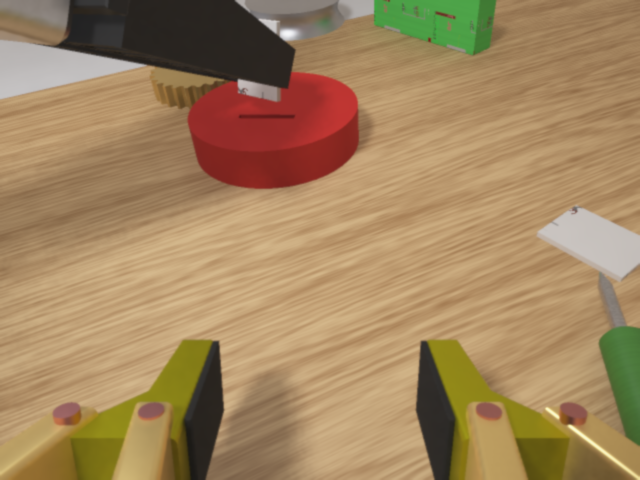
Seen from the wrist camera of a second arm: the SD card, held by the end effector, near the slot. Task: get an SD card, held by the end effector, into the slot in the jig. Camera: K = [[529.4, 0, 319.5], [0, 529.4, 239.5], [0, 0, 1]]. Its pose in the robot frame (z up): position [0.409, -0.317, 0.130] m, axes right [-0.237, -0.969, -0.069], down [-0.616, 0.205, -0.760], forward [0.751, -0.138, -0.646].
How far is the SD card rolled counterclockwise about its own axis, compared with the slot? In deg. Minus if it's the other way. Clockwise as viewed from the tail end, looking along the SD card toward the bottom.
-31

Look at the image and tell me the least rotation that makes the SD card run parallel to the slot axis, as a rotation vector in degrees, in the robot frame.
[-9, -12, 0]

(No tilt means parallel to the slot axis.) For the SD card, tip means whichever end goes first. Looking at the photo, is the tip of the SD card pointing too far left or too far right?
It's pointing too far left.

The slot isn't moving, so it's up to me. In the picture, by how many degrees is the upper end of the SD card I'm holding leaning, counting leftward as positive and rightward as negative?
-7°

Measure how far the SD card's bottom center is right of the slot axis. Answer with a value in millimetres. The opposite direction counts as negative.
-2.2

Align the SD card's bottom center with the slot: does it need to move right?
yes

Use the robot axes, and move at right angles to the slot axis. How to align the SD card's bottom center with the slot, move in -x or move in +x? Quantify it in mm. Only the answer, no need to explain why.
0.1 mm +x

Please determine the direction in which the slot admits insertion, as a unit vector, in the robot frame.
[0.00, 0.00, -1.00]

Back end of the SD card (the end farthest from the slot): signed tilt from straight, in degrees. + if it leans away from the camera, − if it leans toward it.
12°

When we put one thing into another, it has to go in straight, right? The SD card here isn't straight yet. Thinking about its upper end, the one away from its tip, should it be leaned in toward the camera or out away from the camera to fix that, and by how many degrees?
In toward the camera, 12 degrees.

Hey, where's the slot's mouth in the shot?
[266, 116]

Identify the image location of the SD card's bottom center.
[258, 97]

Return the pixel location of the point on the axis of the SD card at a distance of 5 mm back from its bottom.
[258, 85]

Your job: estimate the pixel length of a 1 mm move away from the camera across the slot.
1.0

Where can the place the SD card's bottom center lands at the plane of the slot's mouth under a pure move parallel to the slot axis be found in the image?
[262, 117]
